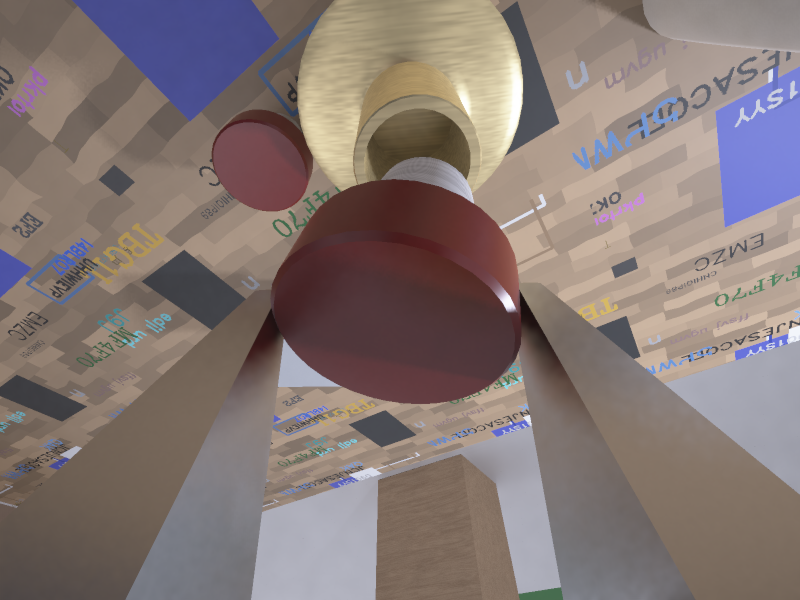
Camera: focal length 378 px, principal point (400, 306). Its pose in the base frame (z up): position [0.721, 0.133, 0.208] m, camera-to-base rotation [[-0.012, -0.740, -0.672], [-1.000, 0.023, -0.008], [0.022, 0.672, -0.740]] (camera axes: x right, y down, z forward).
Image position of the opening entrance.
(417, 166)
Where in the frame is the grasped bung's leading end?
(424, 204)
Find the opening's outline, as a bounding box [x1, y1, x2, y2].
[364, 108, 470, 214]
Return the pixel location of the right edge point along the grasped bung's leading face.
(472, 200)
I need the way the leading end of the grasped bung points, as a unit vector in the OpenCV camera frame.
[0.17, -0.71, 0.69]
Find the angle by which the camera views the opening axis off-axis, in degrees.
22
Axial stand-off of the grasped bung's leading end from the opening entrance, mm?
20.9 mm
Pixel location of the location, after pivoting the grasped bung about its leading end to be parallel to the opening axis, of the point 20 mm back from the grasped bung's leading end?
(430, 249)
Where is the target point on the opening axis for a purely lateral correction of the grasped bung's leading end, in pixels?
(422, 200)
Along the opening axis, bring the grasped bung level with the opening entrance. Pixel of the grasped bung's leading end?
(419, 169)
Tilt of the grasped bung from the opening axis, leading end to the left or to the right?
Right
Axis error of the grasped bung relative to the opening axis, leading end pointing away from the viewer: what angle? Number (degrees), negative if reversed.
-2
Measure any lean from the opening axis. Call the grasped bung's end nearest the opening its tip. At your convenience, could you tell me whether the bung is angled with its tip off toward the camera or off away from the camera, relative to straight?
Toward
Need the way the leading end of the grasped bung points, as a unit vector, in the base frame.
[0.06, -0.20, -0.98]
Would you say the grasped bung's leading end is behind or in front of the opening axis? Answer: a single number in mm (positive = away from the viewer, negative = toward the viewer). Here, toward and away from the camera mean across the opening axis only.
1.1
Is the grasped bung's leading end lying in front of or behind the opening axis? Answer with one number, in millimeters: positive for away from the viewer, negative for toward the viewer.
1.1
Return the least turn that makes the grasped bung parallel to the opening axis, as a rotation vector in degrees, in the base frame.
[11, 3, 0]
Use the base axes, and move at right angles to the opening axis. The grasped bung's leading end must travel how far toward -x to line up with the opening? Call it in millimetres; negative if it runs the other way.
-1.0
